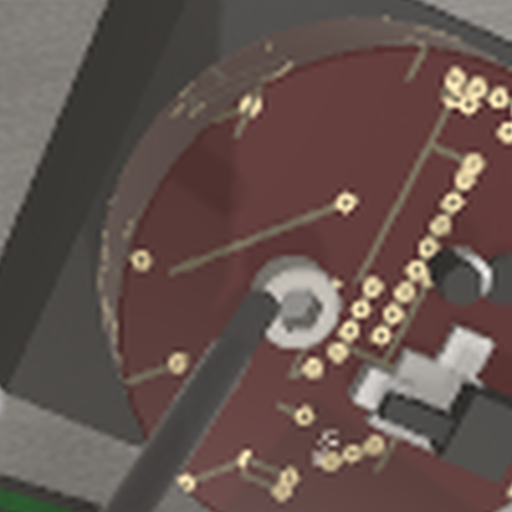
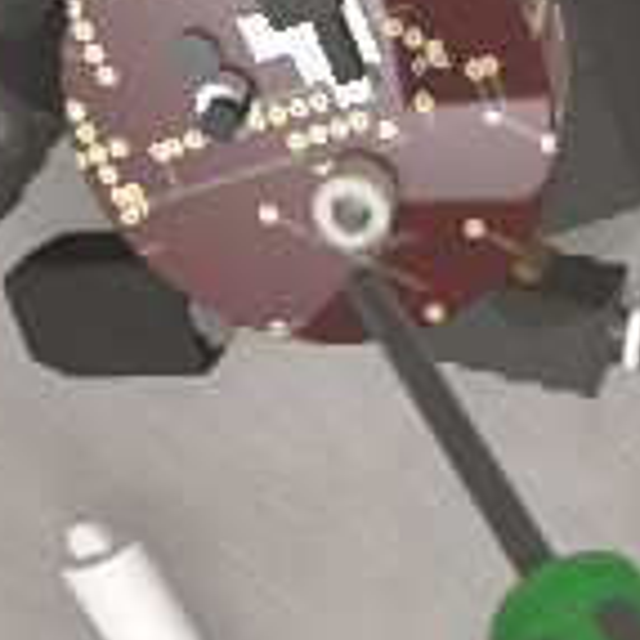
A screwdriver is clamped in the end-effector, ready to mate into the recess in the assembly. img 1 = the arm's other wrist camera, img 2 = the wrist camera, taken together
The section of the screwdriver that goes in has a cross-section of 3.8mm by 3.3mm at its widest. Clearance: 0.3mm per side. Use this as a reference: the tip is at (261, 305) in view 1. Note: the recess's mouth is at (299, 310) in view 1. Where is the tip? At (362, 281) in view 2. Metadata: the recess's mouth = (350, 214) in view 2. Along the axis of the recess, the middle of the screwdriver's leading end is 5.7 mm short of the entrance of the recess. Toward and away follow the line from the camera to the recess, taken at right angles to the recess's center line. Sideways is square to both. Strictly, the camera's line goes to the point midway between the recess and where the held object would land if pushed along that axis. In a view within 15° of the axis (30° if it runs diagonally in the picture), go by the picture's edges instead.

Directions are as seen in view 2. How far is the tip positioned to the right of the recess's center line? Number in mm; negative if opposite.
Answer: 3.3
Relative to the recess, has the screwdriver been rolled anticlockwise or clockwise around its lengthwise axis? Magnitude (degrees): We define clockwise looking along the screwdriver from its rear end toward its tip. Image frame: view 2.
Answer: Hard to tell from this view: probably between 21° clockwise and 9° anticlockwise. A closer look or another angle would help.
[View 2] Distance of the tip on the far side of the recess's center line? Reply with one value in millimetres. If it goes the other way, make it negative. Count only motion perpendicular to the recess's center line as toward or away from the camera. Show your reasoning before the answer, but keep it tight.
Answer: View 2: tip at (362, 281), recess at (350, 214)
View 1: tip at (261, 305), recess at (299, 310)
Let g be the gap along the axis, d the offset away from view 2's camera, and s the offset to the right in view 2
s ≈ 3.3 mm
In view 2 it looks 5.4 mm out along the axis: 0.41 g + 0.91 d - 0.02 s = 5.4
In view 1 it looks -2.2 mm out along the axis: 0.3 g - 0.93 d - 0.21 s = -2.2
Solving: g = 5.7 mm, d = 3.5 mm
Answer: 3.5
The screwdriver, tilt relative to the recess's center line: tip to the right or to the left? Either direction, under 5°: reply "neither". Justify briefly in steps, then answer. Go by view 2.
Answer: Tip at (362, 281)
50 mm back along its center line: (551, 589)
If it were straight, that would be at (266, 540)
The difference has a component of 287.1 px to the right
At about 12.57 px/mm, that's 287.1 / 12.57 = 22.8 mm
Its rear end leans asin(22.8 / 50) = 27° that way, so its tip points to the left
Answer: left
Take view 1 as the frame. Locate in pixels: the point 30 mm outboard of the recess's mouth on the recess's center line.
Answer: (361, 401)
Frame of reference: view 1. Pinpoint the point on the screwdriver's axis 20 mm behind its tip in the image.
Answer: (193, 411)
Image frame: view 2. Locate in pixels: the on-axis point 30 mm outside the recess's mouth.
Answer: (297, 344)
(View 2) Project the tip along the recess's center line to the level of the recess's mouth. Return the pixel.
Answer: (370, 257)
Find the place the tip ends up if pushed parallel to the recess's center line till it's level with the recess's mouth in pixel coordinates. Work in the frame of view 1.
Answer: (252, 290)
